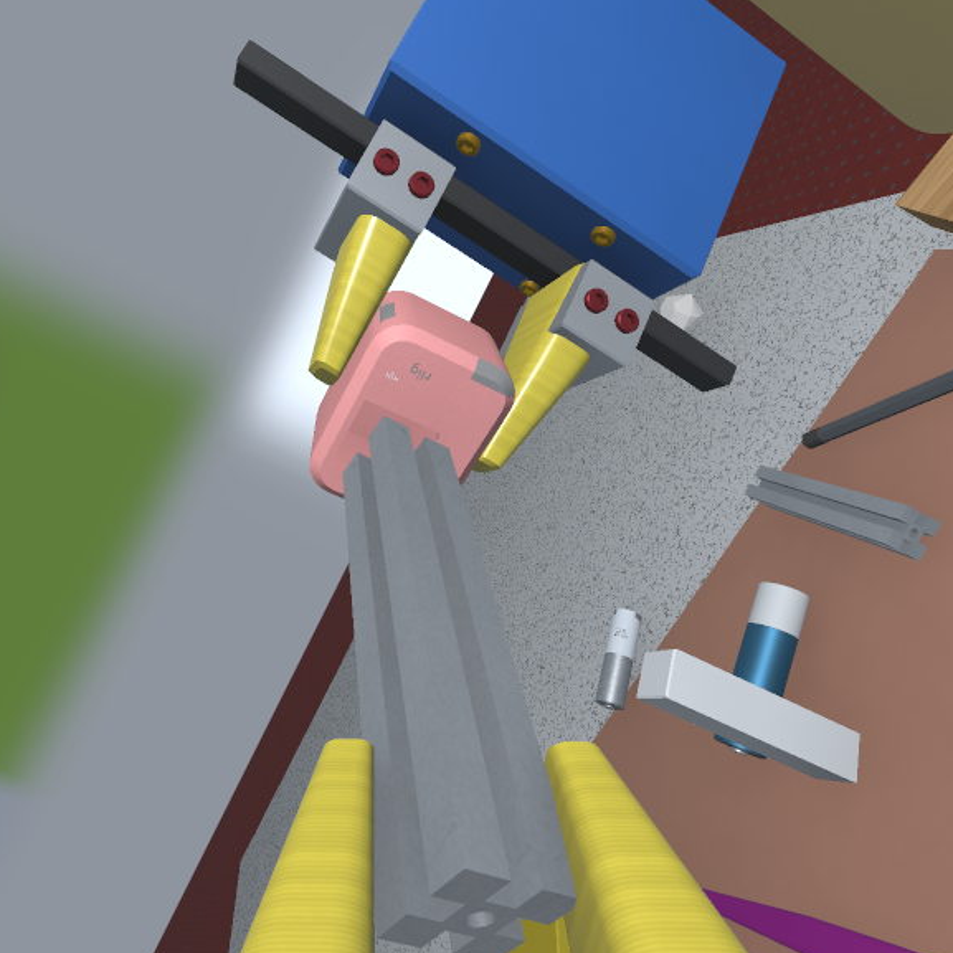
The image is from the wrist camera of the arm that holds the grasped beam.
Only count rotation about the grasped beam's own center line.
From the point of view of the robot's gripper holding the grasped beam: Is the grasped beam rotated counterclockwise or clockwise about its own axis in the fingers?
Clockwise
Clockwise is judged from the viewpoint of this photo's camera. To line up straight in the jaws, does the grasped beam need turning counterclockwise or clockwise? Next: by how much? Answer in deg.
Counterclockwise, 32°
